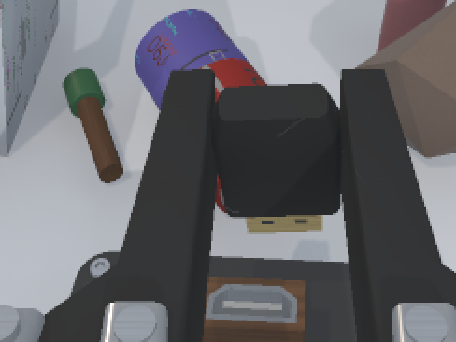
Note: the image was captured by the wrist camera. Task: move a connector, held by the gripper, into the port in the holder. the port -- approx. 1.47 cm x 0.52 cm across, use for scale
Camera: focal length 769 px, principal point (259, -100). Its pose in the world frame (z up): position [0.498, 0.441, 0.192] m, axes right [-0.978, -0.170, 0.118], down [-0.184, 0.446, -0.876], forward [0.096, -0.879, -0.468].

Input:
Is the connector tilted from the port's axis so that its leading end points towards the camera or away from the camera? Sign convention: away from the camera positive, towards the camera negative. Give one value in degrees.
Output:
14
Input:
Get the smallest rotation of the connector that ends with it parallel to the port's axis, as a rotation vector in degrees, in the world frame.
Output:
[14, 0, -2]
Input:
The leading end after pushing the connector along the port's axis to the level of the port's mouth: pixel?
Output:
(285, 267)
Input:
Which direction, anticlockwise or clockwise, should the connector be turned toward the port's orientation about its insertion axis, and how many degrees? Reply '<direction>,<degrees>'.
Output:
clockwise,3
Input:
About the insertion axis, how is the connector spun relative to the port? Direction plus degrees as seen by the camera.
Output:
CCW 3°
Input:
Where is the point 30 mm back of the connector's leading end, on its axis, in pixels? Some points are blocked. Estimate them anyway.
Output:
(276, 135)
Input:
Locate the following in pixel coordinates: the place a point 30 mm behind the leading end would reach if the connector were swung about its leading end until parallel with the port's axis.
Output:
(283, 99)
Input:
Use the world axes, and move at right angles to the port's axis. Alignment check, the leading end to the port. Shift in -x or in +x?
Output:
+x
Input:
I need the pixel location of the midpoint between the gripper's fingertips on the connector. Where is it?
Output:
(277, 117)
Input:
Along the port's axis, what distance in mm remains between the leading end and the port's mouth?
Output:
13.4 mm
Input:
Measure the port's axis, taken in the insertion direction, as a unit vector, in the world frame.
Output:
[-0.14, -0.01, -0.99]
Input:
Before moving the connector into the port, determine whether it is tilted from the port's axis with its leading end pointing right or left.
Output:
Right
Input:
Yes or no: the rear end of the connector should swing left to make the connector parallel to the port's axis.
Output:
No
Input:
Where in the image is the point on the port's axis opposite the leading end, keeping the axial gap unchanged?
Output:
(250, 255)
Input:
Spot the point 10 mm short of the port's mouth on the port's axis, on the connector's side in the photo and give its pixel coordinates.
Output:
(250, 267)
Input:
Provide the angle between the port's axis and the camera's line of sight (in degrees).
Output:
35 degrees
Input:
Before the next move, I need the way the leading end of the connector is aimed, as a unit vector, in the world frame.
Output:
[-0.14, -0.27, -0.95]
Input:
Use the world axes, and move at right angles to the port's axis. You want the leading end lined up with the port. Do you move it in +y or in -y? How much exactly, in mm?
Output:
+y, 8.4 mm
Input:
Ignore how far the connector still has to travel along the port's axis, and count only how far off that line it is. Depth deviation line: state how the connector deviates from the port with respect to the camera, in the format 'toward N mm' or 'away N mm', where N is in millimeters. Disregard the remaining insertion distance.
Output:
away 7.2 mm
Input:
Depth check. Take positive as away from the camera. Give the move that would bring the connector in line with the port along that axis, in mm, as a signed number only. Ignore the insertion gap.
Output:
-7.2
